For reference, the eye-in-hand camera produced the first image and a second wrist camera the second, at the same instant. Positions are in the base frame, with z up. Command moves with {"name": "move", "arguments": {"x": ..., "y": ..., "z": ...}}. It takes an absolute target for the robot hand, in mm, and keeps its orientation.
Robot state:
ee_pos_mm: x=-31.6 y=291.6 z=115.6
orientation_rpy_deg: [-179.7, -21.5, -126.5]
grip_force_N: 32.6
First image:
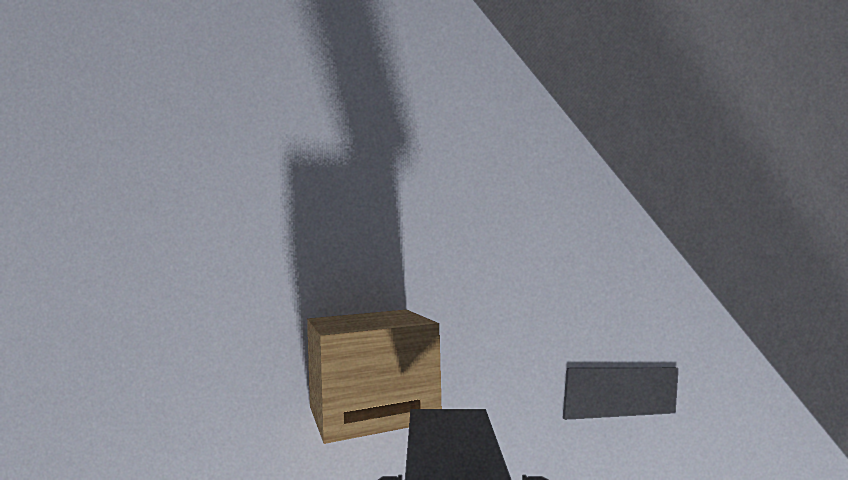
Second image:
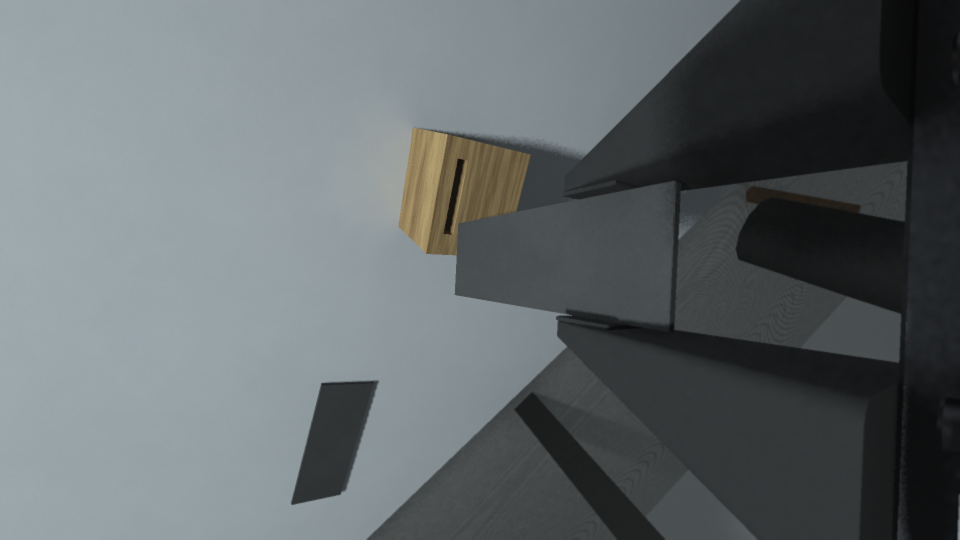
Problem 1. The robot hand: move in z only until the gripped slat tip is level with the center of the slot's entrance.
{"name": "move", "arguments": {"x": -31.6, "y": 291.6, "z": 102.9}}

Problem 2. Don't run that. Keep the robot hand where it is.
{"name": "move", "arguments": {"x": -31.6, "y": 291.6, "z": 115.6}}
